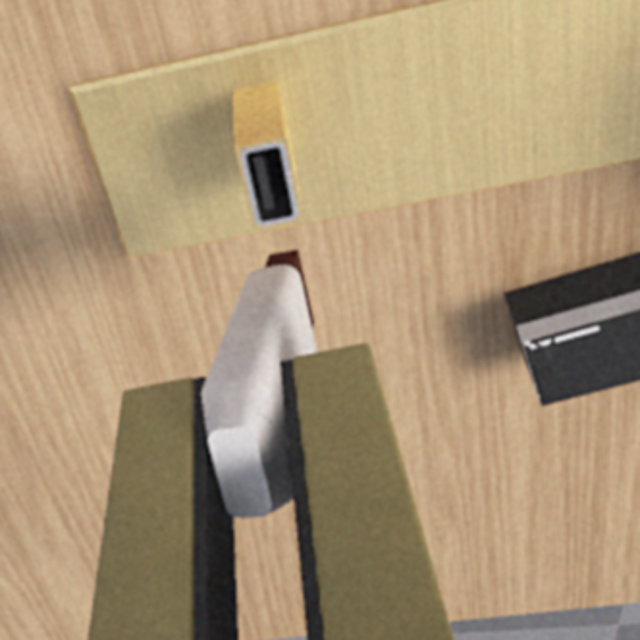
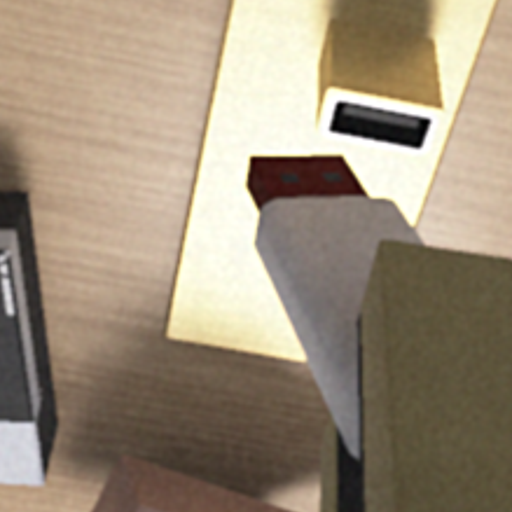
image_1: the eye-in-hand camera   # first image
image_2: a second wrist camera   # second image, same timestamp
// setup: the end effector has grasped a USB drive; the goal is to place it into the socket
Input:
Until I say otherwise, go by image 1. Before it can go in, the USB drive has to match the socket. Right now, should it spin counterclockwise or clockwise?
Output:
clockwise
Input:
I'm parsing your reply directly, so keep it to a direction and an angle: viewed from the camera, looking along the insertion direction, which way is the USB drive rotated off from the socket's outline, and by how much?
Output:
counterclockwise 2.4°
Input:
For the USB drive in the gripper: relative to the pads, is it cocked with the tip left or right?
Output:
Right
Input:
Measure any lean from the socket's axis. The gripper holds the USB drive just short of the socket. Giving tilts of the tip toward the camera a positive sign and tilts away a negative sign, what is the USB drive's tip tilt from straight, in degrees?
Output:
-17.0°
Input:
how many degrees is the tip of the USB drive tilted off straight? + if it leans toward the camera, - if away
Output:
-17.0°
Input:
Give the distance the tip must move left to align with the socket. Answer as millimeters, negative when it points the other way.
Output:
1.4
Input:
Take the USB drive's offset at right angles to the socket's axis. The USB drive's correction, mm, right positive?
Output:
-1.4 mm
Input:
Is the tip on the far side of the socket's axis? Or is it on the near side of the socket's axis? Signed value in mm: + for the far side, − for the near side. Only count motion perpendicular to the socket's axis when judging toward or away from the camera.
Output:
10.7
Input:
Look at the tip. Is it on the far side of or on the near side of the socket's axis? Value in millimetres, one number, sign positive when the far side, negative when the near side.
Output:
10.7
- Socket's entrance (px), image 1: [269, 185]
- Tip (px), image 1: [291, 288]
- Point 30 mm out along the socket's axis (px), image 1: [283, 311]
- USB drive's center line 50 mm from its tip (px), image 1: [241, 471]
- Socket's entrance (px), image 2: [379, 125]
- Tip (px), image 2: [293, 169]
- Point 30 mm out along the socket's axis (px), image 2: [387, 279]
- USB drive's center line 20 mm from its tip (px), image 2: [348, 265]
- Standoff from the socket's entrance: 12.2 mm
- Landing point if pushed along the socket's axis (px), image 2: [296, 112]
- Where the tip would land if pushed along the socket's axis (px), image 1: [285, 240]
